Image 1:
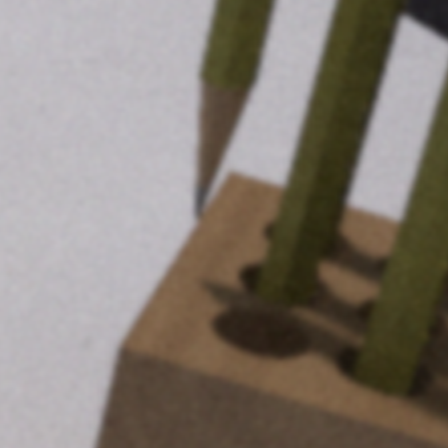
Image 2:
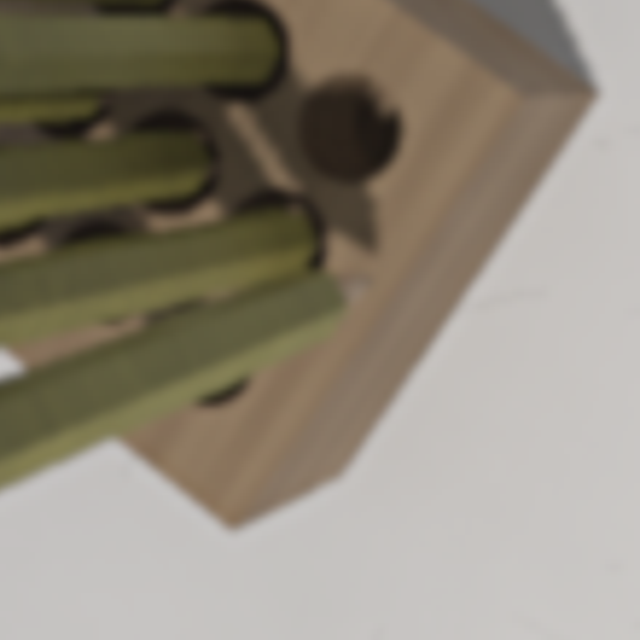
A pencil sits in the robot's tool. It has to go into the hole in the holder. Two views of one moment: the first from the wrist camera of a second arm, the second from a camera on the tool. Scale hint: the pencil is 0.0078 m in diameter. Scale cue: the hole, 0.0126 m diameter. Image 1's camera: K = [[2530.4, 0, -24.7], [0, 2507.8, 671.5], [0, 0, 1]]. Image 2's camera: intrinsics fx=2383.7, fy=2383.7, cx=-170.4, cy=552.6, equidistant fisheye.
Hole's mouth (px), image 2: (349, 128)

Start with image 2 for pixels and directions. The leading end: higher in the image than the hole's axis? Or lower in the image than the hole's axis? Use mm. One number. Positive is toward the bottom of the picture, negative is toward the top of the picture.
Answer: 16.6

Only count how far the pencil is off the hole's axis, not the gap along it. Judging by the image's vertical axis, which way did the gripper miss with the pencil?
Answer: Down
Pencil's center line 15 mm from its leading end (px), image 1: (222, 104)
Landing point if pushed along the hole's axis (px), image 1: (182, 271)

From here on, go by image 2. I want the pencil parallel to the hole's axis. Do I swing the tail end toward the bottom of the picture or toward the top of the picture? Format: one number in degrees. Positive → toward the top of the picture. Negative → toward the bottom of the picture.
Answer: 2.2

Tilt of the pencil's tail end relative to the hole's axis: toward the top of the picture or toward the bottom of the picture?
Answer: Down
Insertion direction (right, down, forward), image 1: [-0.18, 0.80, 0.57]
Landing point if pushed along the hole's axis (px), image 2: (388, 273)
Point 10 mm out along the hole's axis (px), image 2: (320, 131)

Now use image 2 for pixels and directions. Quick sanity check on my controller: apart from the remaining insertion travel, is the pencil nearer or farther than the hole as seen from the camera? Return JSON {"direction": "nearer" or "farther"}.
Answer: {"direction": "nearer"}

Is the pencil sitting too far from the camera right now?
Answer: No
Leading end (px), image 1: (196, 217)
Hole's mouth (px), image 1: (261, 333)
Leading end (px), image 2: (367, 279)

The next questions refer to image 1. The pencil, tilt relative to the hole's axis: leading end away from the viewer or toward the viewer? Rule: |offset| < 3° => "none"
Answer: none
